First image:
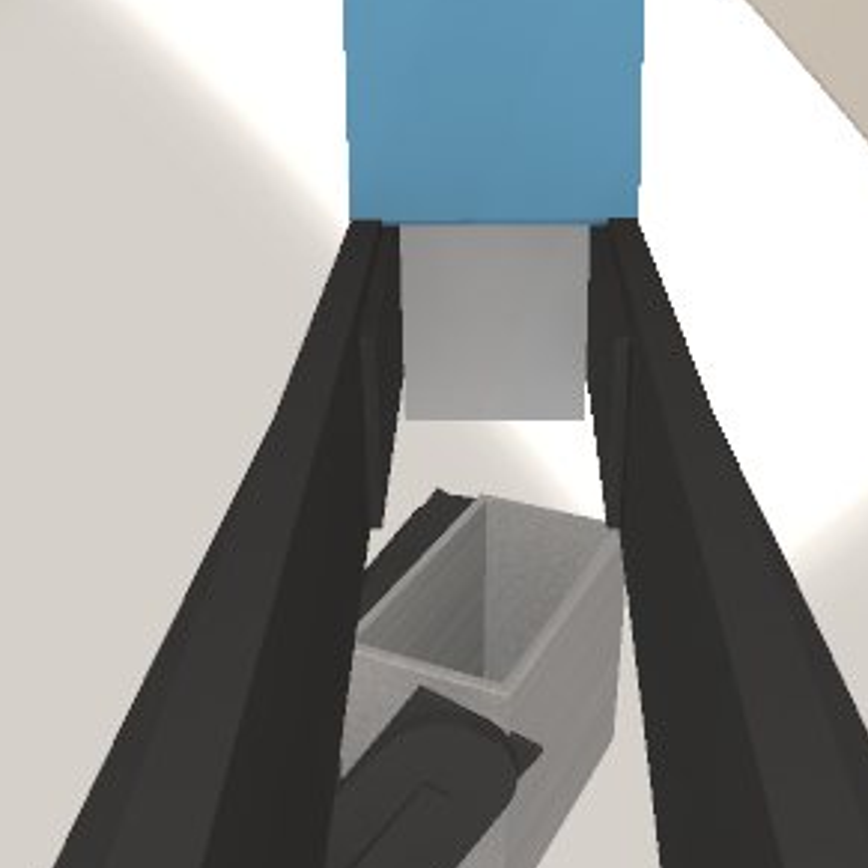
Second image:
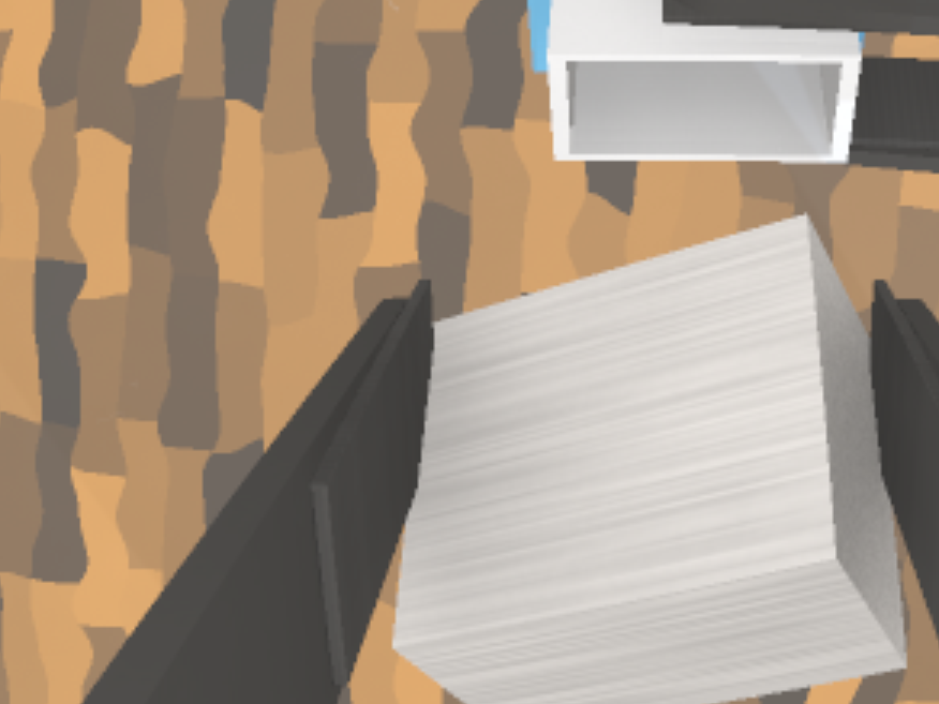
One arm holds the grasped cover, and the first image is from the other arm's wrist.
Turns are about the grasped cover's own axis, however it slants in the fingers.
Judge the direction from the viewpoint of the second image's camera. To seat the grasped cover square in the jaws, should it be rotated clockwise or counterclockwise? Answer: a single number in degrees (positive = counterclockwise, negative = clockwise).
-24
